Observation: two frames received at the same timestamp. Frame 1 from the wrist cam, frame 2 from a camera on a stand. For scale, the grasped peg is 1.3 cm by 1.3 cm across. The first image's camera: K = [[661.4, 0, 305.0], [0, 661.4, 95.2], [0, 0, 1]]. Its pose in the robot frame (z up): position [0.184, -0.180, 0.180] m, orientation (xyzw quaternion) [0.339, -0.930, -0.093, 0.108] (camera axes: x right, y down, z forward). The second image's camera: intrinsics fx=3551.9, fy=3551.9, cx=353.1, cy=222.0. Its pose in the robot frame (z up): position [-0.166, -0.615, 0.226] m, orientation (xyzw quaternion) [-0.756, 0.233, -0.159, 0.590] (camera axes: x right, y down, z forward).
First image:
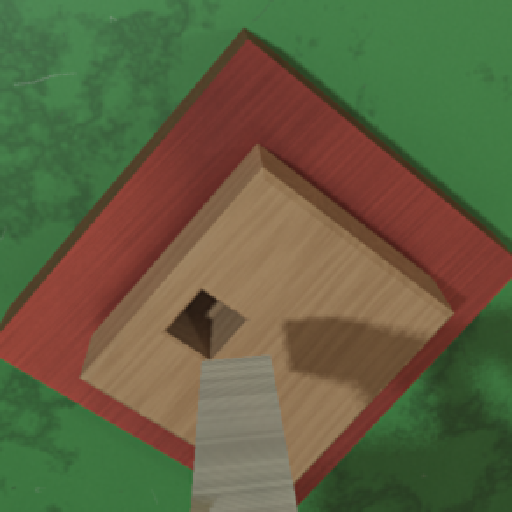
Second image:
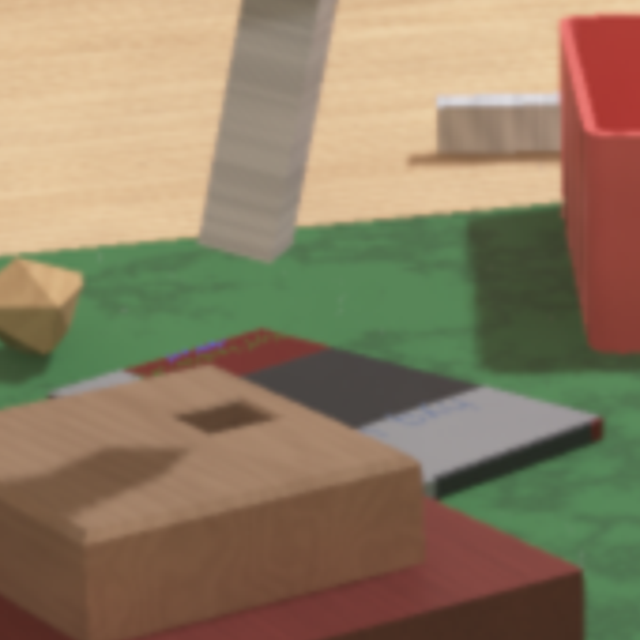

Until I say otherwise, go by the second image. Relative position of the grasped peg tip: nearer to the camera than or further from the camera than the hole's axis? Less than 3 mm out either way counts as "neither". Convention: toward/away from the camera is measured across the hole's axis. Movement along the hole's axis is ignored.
nearer
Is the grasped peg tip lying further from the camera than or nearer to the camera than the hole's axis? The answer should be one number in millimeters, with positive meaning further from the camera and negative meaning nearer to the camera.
-8.3
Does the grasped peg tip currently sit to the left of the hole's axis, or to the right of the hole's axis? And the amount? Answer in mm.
4.8 mm right
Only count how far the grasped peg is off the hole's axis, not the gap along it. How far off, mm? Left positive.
-4.8 mm
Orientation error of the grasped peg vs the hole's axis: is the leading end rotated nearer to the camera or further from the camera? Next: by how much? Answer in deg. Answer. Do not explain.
4 degrees further
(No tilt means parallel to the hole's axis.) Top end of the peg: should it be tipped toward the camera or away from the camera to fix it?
away
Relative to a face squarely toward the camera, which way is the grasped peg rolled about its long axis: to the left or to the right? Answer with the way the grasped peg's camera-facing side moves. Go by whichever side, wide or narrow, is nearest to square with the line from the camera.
left
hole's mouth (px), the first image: [206, 327]
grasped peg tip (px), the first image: [237, 391]
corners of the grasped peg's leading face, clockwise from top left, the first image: [201, 361], [270, 354], [273, 421], [204, 428]
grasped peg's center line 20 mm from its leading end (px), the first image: [240, 450]
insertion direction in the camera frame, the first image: [-0.14, -0.25, 0.96]
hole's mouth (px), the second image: [224, 415]
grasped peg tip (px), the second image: [245, 243]
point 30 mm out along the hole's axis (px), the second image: [217, 248]
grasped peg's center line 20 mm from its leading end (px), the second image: [265, 131]
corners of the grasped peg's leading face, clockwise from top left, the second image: [197, 243], [220, 224], [292, 243], [270, 263]
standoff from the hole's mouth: 32.8 mm
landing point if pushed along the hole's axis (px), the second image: [253, 429]
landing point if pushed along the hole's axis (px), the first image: [232, 298]
